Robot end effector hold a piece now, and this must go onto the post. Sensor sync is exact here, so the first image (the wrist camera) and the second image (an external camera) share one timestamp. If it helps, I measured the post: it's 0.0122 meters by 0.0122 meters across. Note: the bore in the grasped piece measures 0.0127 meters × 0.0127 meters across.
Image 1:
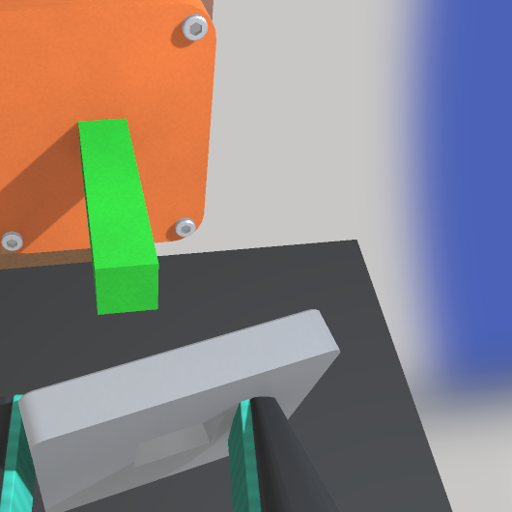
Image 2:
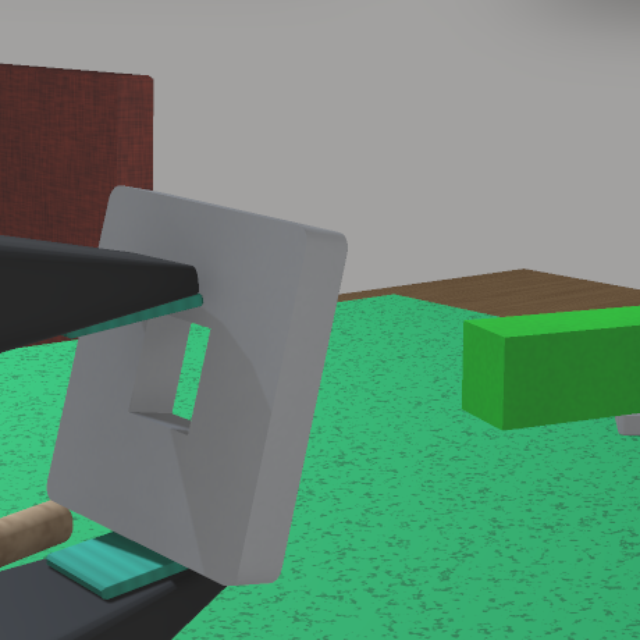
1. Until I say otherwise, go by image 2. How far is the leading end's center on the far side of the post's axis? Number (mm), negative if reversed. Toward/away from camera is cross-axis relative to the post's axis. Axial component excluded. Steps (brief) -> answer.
Image 2: leading end at [212, 373], post at [482, 374]
Image 1: leading end at [162, 403], post at [127, 289]
Let g be the gap along the axis, d the offset away from image 2's camera, and s the offset downward in image 2
s ≈ -3.5 mm
In image 2 it looks 33.2 mm out along the axis: 0.9 g + 0.44 d = 33.2
In image 1 it looks 17.7 mm out along the axis: 0.69 g - 0.72 d + 0.11 s = 17.7
Solving: g = 33.5 mm, d = 7.0 mm
Answer: 7.0
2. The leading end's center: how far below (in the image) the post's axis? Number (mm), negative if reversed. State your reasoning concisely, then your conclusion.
Leading end at [212, 373], post at [482, 374]
Gap along the axis ≈ 33.5 mm
Pushed straight on, it lands at [458, 350]
Its miss has a component of 26.2 px up in the image
Scale that way ≈ 7.55 px/mm
Offset = 26.2 / 7.55 = 3.5 mm
Answer: -3.5
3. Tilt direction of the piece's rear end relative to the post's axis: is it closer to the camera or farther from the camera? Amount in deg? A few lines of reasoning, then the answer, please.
If it were straight, the piece would be seen about 74° from end-on
It's seen about 54° from end-on
Its rear end leans 74 - 54 = 20° closer to the camera, so its leading end points farther from the camera
Answer: 20 degrees closer
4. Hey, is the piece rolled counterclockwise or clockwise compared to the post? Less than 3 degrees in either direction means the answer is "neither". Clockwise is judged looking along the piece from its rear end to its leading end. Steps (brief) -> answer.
Across its leading end, its midline runs from [177, 538] to [246, 211]
Matched to the post, that would run from [177, 538] to [246, 211]
So it's rolled about 0°
Answer: neither
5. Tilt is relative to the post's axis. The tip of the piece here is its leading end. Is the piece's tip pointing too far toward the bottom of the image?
Yes
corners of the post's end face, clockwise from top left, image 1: [94, 269], [158, 263], [157, 309], [97, 314]
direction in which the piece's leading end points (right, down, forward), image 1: [-0.33, -0.82, 0.47]
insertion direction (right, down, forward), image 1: [-0.13, -0.65, 0.75]
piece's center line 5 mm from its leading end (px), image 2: [177, 371]
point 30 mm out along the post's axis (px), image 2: [259, 397]
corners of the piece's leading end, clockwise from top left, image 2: [154, 190], [352, 235], [279, 587], [87, 496]
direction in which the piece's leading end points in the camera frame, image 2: [0.61, 0.17, 0.77]
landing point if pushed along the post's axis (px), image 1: [135, 259]
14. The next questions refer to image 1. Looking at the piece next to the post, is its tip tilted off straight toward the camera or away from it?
Its tip is tilted off toward the camera.
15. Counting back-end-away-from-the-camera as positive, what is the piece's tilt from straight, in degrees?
20 degrees
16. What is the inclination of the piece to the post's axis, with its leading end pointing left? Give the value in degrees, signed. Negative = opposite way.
10
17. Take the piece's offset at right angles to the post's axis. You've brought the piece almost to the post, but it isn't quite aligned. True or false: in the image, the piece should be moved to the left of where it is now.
True
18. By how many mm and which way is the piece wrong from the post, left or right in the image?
2.5 mm right
